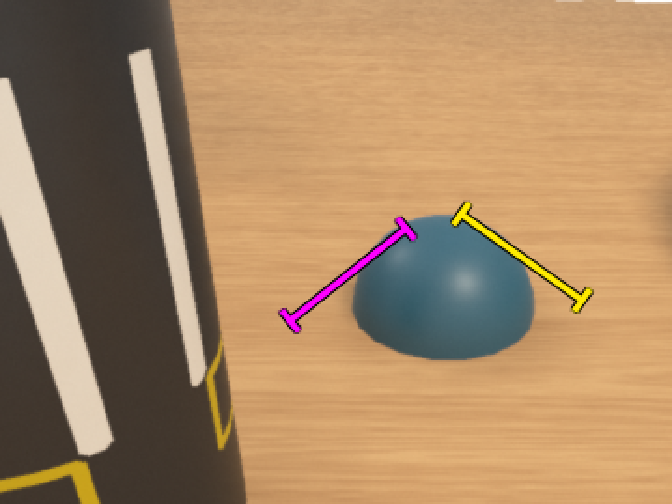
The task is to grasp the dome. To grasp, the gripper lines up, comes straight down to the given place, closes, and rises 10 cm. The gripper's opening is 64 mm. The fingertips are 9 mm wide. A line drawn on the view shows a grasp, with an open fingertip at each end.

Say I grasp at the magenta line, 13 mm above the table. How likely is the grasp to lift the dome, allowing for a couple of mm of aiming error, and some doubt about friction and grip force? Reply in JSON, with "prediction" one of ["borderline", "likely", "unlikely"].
{"prediction": "unlikely"}
